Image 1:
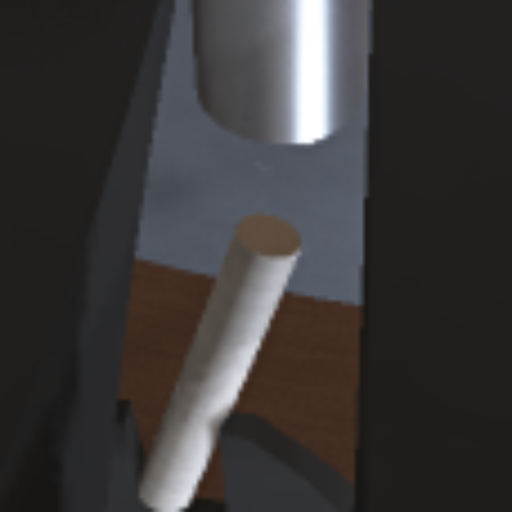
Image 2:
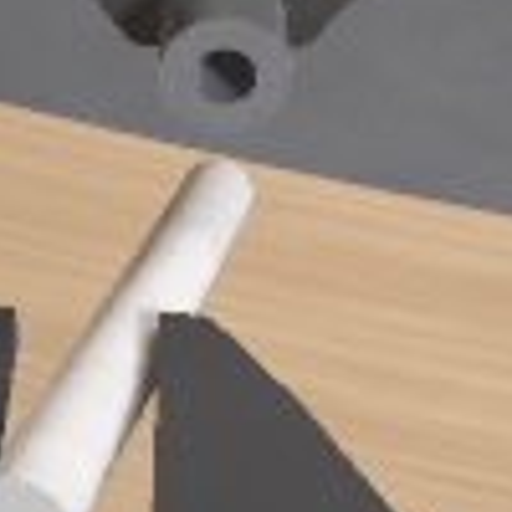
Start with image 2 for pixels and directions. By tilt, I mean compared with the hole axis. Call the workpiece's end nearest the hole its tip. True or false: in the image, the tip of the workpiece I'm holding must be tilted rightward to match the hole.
False
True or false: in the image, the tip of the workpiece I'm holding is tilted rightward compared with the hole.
True
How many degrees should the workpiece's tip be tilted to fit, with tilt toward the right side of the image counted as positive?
-14°
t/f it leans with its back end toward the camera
true
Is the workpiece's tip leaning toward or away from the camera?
It's leaning away from the camera.
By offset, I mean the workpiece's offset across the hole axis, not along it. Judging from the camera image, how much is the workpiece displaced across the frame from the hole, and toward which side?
1 mm toward the left
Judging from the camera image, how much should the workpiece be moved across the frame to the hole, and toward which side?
1 mm toward the right
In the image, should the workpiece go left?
No
